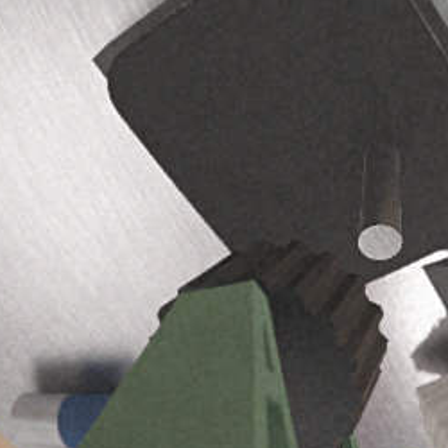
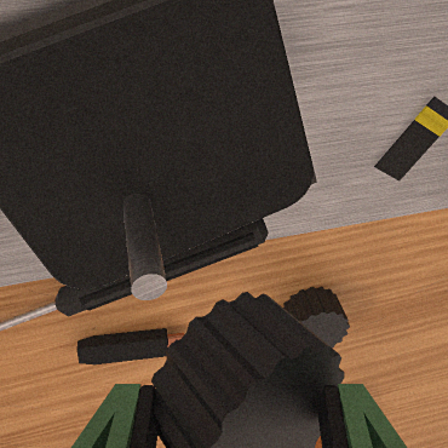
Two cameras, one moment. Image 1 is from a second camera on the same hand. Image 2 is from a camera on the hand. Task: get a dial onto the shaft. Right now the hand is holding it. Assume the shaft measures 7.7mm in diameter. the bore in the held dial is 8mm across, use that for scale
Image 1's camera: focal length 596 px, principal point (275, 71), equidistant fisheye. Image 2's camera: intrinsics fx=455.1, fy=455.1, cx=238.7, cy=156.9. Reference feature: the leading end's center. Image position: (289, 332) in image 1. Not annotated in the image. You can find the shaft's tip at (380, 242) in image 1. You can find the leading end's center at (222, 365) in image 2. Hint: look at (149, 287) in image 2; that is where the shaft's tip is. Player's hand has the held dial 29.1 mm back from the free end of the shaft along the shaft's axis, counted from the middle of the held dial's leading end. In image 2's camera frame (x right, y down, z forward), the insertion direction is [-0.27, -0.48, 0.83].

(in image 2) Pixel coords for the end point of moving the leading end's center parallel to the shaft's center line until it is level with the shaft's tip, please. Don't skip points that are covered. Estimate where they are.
(189, 246)
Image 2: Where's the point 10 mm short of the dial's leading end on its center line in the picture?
(263, 411)
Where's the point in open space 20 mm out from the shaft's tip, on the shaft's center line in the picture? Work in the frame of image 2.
(161, 367)
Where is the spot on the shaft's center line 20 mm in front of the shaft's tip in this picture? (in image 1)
(377, 322)
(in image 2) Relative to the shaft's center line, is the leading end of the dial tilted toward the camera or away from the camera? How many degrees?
away, 5°
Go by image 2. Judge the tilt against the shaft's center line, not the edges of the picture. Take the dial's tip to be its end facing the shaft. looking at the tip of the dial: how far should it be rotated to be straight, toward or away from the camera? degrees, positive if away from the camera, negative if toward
-5°
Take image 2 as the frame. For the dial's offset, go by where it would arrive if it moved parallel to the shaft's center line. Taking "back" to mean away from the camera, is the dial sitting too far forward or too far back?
too far forward
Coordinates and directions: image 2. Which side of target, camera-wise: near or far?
Near.
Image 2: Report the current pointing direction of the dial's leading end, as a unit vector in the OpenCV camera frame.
[-0.60, -0.31, 0.74]
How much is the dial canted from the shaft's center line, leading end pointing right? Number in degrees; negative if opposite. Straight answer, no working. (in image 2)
-22
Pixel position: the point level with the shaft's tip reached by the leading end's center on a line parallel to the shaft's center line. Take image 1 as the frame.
(314, 210)
